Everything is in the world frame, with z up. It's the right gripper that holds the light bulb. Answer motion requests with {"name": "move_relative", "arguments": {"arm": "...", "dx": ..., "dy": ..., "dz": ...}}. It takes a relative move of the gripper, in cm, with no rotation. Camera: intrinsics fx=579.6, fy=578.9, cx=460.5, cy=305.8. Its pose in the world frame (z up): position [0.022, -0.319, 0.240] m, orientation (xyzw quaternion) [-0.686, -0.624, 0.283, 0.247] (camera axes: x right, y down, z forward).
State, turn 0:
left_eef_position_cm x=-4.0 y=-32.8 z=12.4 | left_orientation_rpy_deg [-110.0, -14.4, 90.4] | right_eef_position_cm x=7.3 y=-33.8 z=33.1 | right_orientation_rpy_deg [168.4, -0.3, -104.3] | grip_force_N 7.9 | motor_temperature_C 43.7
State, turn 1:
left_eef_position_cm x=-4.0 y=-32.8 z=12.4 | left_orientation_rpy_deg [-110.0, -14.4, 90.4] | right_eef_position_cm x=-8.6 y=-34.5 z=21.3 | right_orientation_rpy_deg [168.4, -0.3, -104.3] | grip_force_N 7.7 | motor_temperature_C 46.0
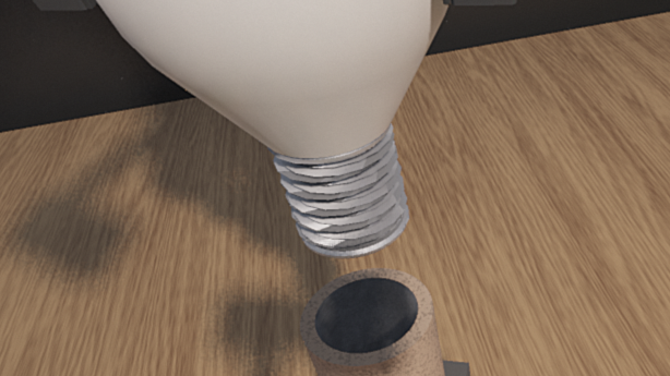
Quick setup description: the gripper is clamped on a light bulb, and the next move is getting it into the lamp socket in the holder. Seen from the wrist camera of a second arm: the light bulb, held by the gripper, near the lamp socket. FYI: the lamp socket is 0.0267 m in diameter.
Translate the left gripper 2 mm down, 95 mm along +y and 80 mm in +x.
{"name": "move_relative", "arguments": {"arm": "left", "dx": 8.0, "dy": 9.5, "dz": -0.2}}
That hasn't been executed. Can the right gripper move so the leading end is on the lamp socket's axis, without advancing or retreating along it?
{"name": "move_relative", "arguments": {"arm": "right", "dx": 0.6, "dy": -0.2, "dz": 0.0}}
